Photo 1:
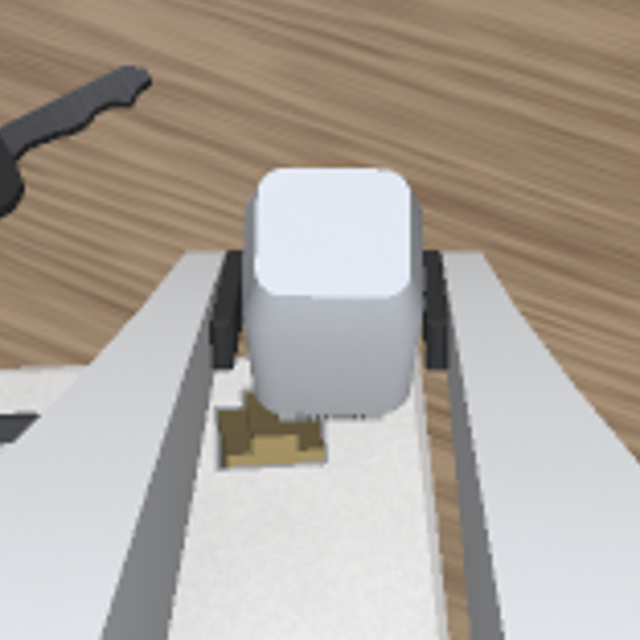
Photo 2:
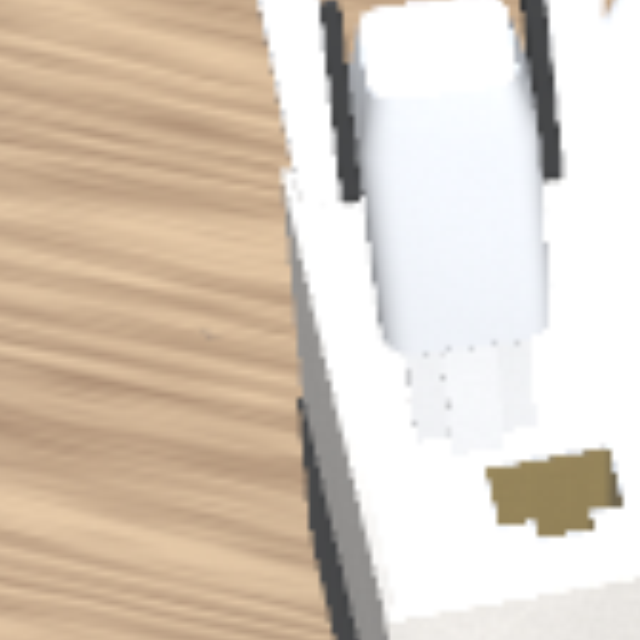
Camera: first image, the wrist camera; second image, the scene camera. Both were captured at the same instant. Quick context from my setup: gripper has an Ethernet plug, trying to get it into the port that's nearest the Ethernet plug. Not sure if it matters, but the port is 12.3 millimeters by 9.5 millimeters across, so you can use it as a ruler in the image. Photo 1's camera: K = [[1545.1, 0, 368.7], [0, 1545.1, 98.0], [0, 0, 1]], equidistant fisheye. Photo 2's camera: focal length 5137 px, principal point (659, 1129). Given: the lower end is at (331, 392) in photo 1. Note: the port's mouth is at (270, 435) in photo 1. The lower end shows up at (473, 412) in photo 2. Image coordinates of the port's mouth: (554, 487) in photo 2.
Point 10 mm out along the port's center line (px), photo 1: (265, 403)
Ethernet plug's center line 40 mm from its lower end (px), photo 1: (333, 253)
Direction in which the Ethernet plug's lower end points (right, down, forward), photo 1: [-0.03, 0.48, 0.88]
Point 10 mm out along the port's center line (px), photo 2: (552, 420)
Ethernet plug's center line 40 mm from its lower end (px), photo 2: (441, 88)
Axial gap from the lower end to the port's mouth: 12.7 mm
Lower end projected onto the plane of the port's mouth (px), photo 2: (477, 497)
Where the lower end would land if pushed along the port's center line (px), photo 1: (333, 434)

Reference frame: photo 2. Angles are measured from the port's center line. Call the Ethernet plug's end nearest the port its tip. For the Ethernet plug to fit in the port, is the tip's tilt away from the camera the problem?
No

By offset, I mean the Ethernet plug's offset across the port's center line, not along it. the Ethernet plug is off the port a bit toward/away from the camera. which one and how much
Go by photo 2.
toward, 0.8 mm

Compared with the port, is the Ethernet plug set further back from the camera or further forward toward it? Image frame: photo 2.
Further forward

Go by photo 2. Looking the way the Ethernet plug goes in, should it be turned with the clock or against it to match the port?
Against it

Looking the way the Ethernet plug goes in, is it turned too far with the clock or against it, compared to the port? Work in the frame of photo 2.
With it

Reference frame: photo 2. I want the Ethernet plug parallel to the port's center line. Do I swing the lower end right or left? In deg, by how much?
Left, 2°

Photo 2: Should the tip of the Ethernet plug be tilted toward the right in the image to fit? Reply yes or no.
no
